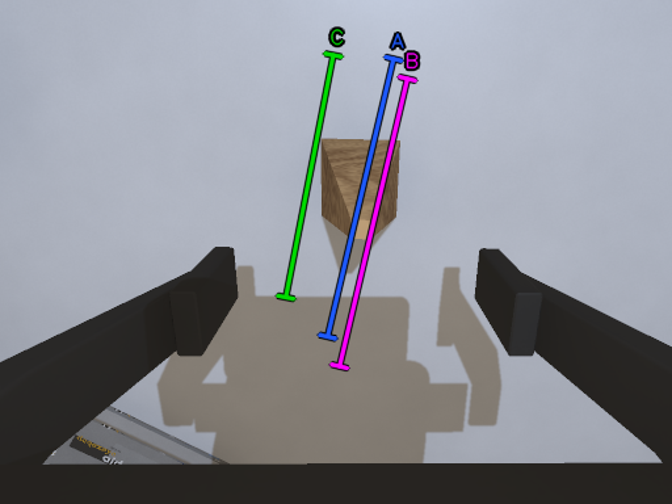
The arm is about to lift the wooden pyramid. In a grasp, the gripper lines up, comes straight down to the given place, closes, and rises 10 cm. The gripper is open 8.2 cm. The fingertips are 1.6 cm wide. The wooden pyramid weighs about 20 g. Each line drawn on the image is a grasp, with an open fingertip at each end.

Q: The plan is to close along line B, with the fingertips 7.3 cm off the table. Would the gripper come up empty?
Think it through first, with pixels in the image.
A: Open fingertips: (339, 366) and (407, 78)
Way in: clear.
The fingers overlap it by 0.4 cm from their tips.
Width at the pads: 0.7 cm
Once gripped, the pads press on it about 10° from head-on.
Weight: about 20 g
Center of mass: (360, 189), 0.0 cm horizontally from the middle of where it's gripped
The pads can hold that.
Answer: No.
